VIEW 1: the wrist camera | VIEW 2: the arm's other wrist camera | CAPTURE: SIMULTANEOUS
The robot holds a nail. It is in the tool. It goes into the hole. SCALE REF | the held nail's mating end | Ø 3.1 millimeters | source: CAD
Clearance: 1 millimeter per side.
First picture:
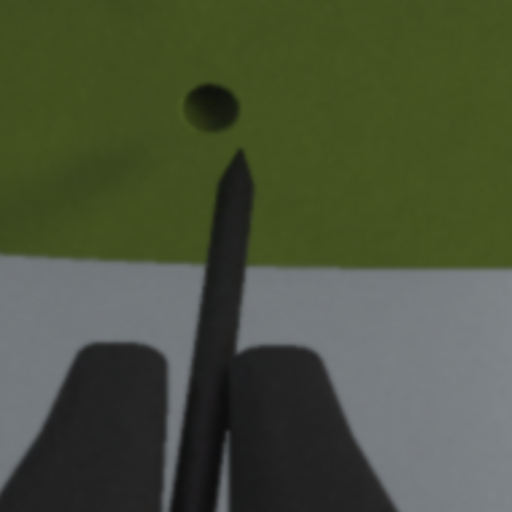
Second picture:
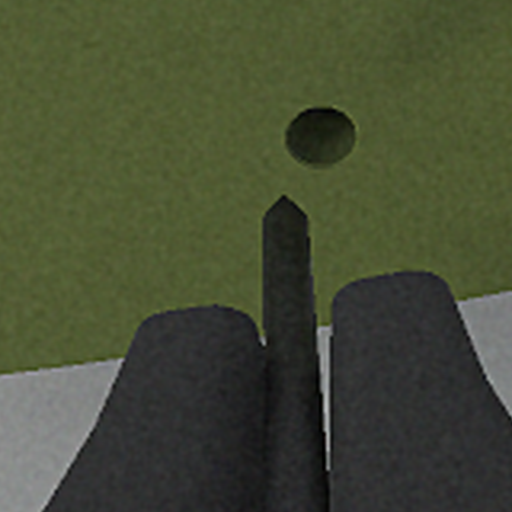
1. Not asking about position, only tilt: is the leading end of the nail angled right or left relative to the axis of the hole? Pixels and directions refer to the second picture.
left
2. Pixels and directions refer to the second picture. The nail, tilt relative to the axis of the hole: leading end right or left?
left
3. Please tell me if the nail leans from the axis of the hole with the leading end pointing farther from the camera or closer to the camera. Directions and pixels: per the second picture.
farther
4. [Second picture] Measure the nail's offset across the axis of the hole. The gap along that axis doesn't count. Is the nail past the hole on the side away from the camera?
Yes
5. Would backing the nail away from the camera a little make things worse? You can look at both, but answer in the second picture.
Yes
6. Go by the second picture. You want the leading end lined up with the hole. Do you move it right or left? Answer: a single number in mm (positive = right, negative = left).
3
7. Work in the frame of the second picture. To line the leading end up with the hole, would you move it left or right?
right
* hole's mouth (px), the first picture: (209, 109)
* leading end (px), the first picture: (240, 149)
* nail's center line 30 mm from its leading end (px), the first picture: (202, 441)
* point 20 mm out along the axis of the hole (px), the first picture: (203, 241)
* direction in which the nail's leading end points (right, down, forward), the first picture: [0.13, -0.53, 0.84]
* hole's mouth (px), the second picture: (322, 137)
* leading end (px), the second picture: (283, 198)
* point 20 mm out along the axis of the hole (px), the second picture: (323, 300)
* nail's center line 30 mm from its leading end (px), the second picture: (294, 413)
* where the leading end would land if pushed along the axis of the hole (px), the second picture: (285, 147)
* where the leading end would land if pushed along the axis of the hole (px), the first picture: (240, 108)
